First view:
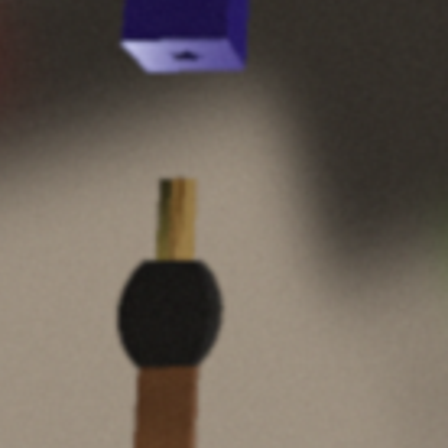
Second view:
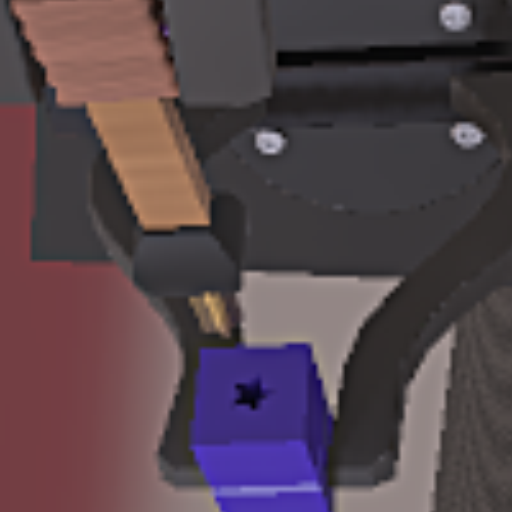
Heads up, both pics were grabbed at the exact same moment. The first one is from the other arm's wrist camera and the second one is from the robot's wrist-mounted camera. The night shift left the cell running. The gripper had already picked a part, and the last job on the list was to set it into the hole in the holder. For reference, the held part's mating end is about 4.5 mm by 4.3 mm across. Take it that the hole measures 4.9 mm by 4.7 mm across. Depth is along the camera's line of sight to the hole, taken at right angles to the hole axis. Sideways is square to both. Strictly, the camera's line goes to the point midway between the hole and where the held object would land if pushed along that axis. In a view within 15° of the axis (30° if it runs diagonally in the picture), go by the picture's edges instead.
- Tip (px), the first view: (178, 179)
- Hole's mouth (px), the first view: (185, 56)
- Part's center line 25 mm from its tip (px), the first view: (167, 400)
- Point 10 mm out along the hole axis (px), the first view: (180, 133)
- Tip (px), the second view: (223, 320)
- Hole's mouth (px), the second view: (251, 393)
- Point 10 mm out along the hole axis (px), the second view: (234, 347)
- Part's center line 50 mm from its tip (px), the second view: (96, 26)
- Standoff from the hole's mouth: 15.6 mm
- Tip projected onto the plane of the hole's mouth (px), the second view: (251, 393)
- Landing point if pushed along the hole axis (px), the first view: (185, 56)
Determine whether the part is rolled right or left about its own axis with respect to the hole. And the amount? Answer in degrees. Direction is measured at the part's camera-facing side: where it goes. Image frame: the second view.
Hard to tell from this view: probably between 7 deg left and 26 deg right. A closer look or another angle would help.
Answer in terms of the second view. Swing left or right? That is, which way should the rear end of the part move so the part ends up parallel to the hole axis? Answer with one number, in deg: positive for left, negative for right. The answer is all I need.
-1
